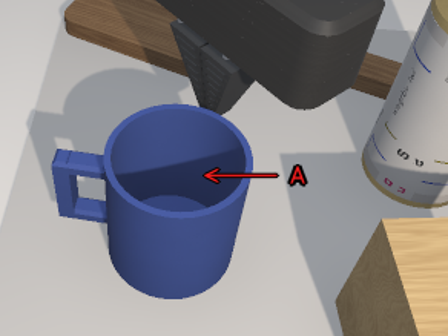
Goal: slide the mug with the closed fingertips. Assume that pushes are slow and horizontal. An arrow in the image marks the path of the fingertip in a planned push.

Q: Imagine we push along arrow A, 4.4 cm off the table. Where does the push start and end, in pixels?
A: From [276, 175] to [205, 175]

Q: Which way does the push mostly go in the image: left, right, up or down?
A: left

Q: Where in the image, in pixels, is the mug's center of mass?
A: [162, 209]

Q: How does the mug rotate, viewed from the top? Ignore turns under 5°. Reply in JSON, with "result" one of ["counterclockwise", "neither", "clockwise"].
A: {"result": "counterclockwise"}
